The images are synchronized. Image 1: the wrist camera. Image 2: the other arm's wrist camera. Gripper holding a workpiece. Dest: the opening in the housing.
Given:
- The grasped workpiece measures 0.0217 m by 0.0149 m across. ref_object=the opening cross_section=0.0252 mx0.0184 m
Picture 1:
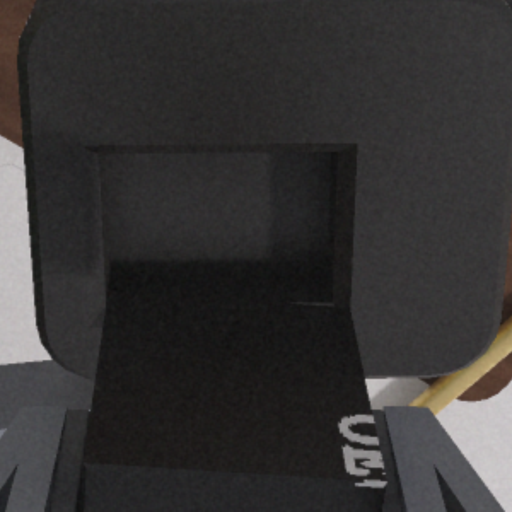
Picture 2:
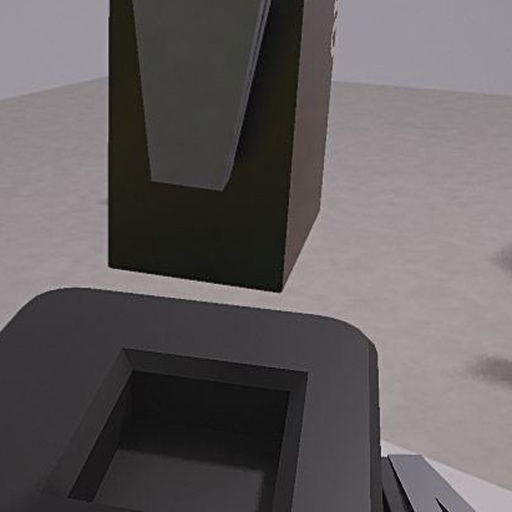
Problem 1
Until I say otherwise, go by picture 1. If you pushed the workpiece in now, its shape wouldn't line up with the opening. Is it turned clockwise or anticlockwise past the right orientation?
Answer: It's turned clockwise past it.
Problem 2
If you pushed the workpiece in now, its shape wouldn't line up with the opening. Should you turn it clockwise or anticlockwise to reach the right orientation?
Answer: Turn it anticlockwise.
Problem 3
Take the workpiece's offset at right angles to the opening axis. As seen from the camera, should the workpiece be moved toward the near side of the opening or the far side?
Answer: near
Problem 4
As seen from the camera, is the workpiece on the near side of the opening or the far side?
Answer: far
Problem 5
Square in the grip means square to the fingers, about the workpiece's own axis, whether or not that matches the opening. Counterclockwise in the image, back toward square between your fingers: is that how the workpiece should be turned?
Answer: Yes
